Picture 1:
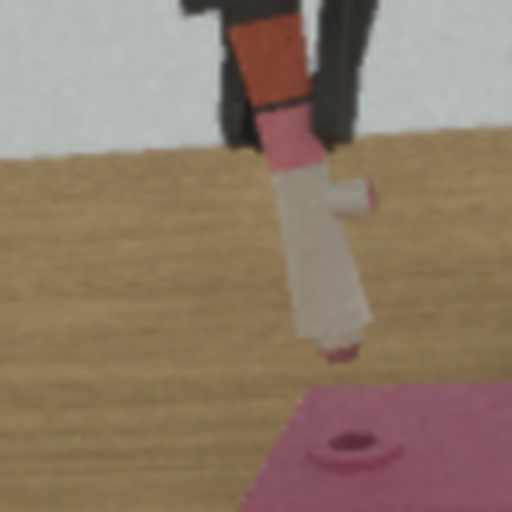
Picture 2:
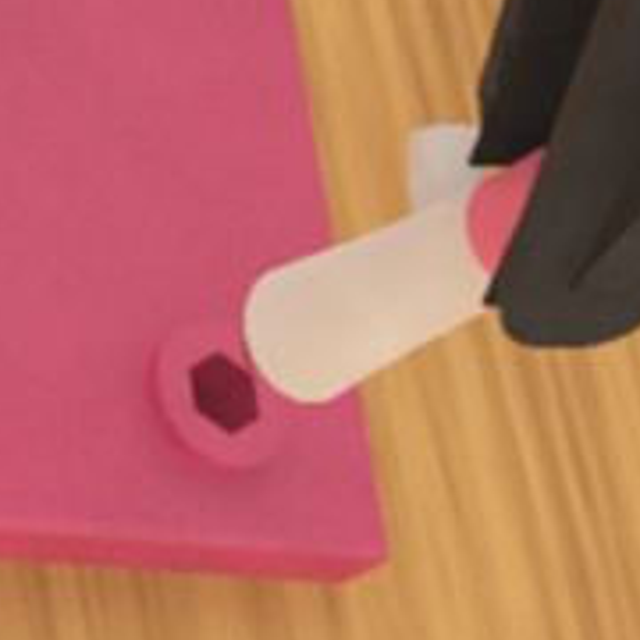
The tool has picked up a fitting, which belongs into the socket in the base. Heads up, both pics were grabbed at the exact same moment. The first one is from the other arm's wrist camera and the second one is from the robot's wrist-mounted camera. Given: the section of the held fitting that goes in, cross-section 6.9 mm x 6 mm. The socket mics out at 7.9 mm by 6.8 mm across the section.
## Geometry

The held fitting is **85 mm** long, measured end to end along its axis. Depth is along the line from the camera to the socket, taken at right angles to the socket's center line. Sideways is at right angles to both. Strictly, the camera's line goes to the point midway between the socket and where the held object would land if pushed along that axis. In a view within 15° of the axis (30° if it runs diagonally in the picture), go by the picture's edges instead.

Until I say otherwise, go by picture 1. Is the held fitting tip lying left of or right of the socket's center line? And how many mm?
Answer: Left, 1 mm
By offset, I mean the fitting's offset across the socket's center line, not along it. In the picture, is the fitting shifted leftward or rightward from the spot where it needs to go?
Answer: It's shifted leftward.
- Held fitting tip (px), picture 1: (341, 359)
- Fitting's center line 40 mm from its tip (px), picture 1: (278, 76)
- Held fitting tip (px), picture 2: (264, 352)
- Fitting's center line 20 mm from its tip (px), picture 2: (433, 271)
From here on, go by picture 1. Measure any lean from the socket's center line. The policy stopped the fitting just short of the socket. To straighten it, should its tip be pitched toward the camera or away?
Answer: Its tip should be pitched away from the camera.
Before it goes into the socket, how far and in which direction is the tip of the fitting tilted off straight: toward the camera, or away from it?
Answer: 3° toward the camera
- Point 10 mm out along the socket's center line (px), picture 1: (347, 372)
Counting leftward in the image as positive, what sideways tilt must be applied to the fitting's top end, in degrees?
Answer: -7°
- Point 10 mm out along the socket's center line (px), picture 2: (297, 344)
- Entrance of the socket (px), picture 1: (354, 441)
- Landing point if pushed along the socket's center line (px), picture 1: (348, 431)
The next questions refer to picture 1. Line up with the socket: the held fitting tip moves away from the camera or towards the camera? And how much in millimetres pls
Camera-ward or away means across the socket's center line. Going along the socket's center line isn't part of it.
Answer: Towards, 4 mm
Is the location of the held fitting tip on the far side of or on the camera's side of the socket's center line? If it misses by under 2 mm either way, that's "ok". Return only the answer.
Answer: Far side
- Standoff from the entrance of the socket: 11 mm
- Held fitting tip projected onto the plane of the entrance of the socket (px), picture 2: (188, 403)
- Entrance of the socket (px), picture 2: (224, 392)
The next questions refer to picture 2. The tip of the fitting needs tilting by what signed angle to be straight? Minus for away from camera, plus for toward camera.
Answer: +6°
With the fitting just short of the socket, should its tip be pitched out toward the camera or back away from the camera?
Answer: Out toward the camera
